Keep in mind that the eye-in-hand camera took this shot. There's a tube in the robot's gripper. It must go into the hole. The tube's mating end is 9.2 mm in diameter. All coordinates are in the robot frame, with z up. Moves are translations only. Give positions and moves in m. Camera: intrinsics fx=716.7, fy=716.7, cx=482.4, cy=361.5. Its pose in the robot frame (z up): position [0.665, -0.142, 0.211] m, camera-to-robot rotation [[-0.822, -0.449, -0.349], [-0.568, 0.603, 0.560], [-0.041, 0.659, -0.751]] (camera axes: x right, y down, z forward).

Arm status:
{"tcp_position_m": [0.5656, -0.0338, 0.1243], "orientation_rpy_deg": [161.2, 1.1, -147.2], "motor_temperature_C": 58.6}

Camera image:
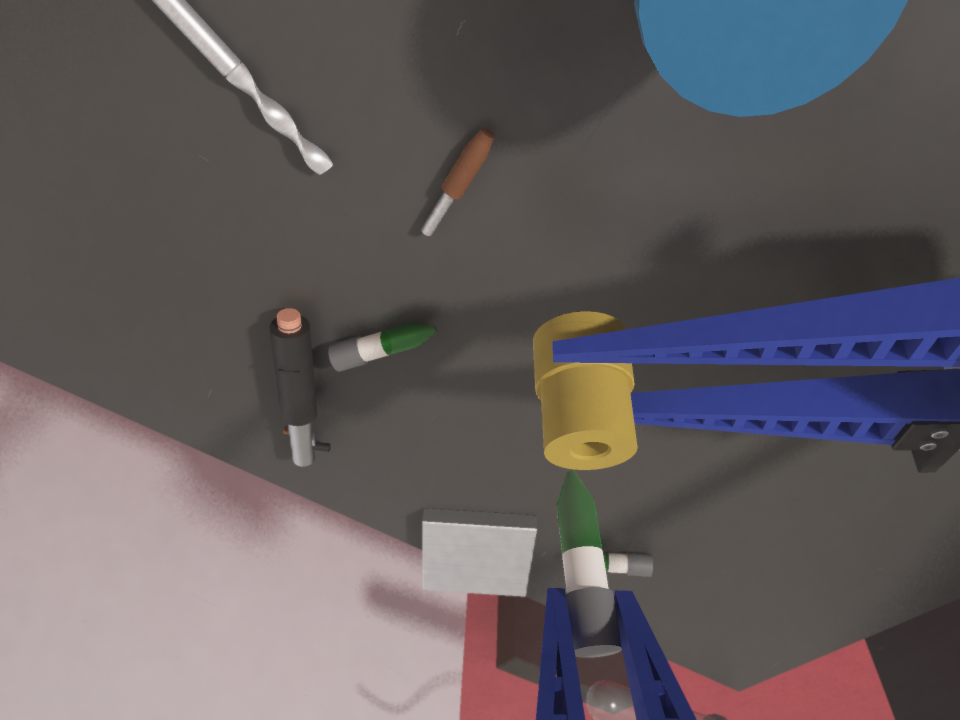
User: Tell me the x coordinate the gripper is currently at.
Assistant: 0.5656 m
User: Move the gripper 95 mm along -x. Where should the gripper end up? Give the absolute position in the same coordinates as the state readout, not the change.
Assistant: [0.4706, -0.0338, 0.1243]
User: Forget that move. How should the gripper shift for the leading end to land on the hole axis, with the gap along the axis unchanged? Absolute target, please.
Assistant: [0.5525, -0.0277, 0.1203]
